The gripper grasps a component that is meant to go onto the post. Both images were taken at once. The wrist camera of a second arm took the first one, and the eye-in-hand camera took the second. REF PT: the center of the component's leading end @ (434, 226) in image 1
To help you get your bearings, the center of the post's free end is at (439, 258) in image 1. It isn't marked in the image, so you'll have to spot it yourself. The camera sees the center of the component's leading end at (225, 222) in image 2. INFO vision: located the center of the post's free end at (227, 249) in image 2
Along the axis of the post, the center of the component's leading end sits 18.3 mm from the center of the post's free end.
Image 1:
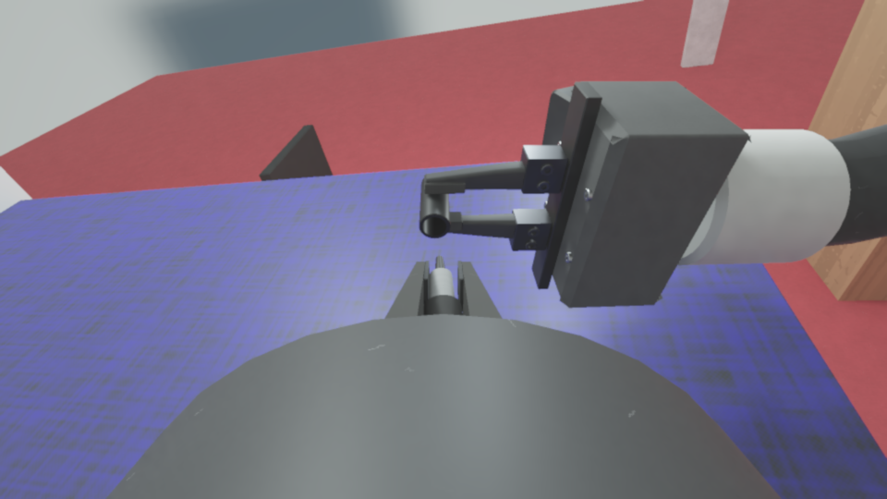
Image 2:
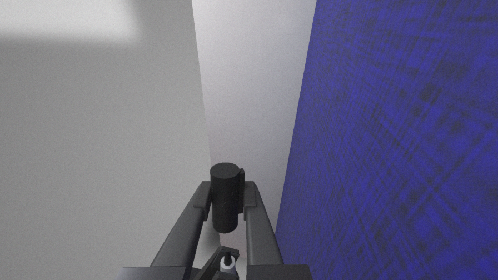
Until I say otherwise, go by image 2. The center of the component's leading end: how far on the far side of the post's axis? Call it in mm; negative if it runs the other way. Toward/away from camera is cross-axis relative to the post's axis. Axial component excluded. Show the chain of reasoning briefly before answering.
Image 2: leading end at (225, 222), post at (227, 249)
Image 1: leading end at (434, 226), post at (439, 258)
Let g be the gap along the axis, d the offset away from image 2's camera, and s the offset to the right in image 2
s ≈ -0.7 mm
In image 2 it looks 12.1 mm out along the axis: 0.61 g + 0.79 d = 12.1
In image 1 it looks -1.2 mm across the axis (right is positive): -0.99 d - 0.16 s = -1.2
Solving: g = 18.1 mm, d = 1.3 mm
=> 1.3
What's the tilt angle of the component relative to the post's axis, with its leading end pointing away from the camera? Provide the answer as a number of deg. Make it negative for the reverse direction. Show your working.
Leading end at (225, 222)
30 mm back along its center line: (225, 174)
If it were straight, that would be at (224, 173)
The difference has a component of 1.3 px closer to the camera
At about 1.18 px/mm, that's 1.3 / 1.18 = 1.1 mm
Its back end leans asin(1.1 / 30) = 2° that way, so its leading end points farther from the camera
=> 2
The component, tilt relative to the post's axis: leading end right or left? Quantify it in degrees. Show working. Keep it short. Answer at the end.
Leading end at (225, 222)
30 mm back along its center line: (225, 174)
If it were straight, that would be at (224, 173)
The difference has a component of 1.0 px right
At about 2.22 px/mm, that's 1.0 / 2.22 = 0.5 mm
Its back end leans asin(0.5 / 30) = 1° that way, so its leading end points left
=> 1 deg left
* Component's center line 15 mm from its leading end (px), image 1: (434, 206)
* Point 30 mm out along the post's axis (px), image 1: (436, 211)
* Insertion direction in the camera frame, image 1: [0.05, 0.67, -0.74]
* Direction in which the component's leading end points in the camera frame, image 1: [0.02, 0.65, -0.76]
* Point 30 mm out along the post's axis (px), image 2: (226, 206)
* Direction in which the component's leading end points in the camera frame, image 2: [-0.05, 0.92, 0.40]
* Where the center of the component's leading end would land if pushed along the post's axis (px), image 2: (226, 247)
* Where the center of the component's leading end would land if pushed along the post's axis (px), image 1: (436, 256)
